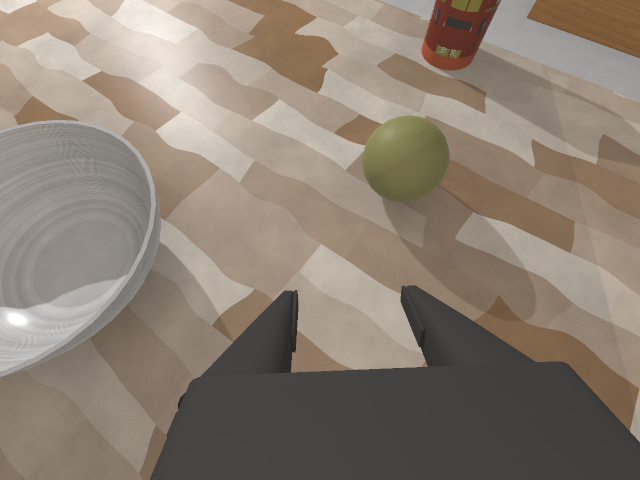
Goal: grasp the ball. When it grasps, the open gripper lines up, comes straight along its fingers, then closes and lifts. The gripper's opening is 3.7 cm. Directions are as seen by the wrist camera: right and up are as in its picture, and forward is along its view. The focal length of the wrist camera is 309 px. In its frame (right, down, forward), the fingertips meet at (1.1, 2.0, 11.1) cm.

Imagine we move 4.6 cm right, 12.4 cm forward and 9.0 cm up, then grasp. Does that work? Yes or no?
No

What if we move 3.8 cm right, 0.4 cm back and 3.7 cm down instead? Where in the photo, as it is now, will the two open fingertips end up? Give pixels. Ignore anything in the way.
(406, 406) and (513, 401)

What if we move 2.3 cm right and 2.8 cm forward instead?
(353, 286) and (436, 282)

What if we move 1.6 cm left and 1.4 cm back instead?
(243, 305) and (360, 300)

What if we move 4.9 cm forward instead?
(304, 279) and (376, 277)
